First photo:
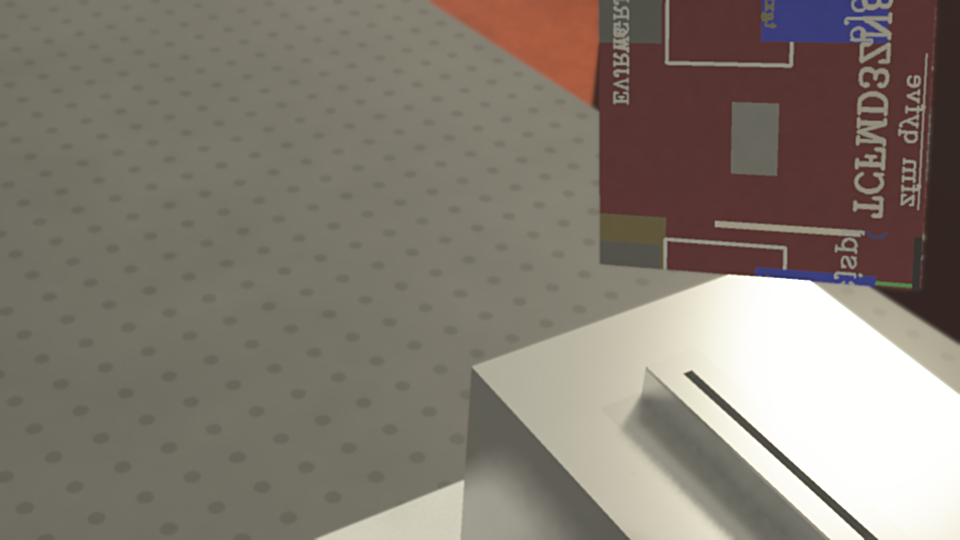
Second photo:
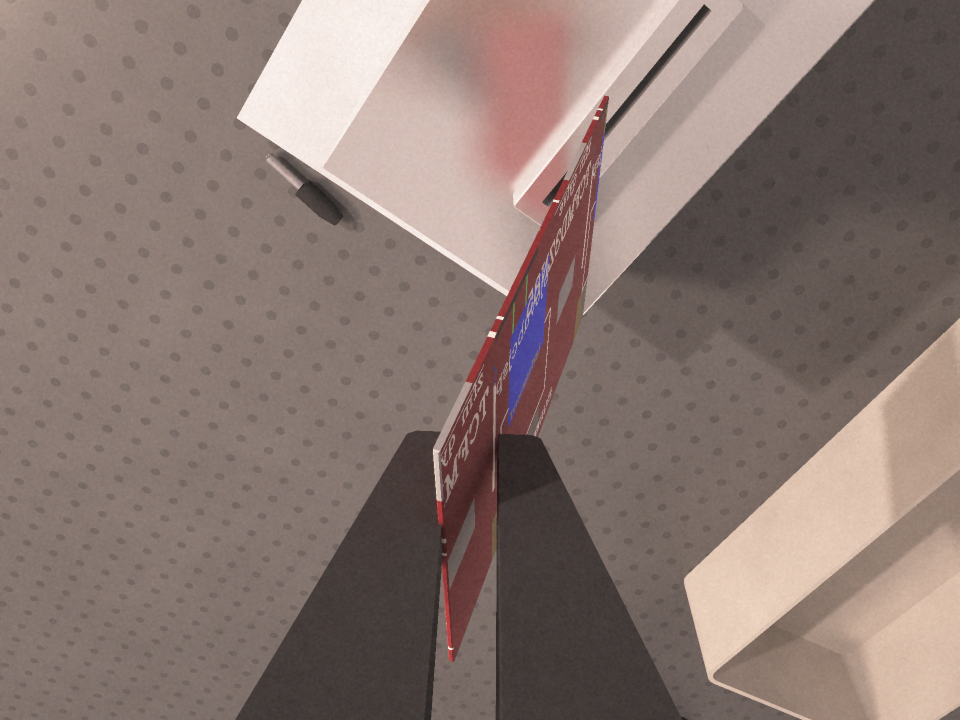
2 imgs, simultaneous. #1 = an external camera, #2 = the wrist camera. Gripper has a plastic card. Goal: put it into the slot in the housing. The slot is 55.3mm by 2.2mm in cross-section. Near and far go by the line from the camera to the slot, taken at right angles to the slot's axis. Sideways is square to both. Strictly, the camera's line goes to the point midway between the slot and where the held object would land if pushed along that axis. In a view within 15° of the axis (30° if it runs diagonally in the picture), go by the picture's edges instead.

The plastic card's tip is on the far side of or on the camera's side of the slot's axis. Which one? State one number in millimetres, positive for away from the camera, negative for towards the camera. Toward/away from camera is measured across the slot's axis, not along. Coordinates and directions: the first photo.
9.6
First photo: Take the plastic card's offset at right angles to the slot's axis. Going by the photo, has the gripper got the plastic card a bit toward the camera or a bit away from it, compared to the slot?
A bit away from the camera, 9.6 mm.
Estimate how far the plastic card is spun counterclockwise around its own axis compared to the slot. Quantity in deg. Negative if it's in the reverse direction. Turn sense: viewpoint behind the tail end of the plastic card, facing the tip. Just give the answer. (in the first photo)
34
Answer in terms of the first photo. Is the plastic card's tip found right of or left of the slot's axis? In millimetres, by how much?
Left, 12.5 mm
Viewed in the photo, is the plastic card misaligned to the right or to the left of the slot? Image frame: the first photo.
Left
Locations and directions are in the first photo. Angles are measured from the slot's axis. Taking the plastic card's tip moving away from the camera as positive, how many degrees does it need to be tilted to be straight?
19°
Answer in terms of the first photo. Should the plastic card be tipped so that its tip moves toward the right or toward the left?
Its tip should move toward the left.
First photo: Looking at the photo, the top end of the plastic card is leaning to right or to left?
left
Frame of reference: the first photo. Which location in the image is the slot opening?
[787, 462]
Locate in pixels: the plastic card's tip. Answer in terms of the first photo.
[752, 276]
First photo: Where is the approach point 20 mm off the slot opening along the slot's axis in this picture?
[809, 374]
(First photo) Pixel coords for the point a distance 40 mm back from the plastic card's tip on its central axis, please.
[759, 36]
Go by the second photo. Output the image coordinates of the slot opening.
[621, 112]
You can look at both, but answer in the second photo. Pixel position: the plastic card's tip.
[592, 218]
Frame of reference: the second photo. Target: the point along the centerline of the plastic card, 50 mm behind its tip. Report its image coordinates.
[522, 388]
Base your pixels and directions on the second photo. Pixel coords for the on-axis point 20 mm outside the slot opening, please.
[633, 140]
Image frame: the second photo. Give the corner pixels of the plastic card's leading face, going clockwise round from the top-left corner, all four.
[603, 102], [608, 102], [583, 311], [579, 310]
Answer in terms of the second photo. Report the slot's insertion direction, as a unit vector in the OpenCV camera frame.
[0.02, -0.54, 0.84]
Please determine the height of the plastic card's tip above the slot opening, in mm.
30.0 mm
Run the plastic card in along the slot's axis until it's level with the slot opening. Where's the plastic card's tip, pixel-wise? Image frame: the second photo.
[579, 168]
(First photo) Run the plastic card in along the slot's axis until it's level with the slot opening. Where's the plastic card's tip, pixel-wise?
[725, 410]
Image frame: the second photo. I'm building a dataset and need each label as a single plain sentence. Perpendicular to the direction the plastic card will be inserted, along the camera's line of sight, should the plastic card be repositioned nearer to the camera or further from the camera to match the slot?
It should be repositioned nearer to the camera.
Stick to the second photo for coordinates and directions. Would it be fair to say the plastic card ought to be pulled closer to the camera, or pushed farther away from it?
pulled
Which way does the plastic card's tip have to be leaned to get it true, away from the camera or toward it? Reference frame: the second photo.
Away
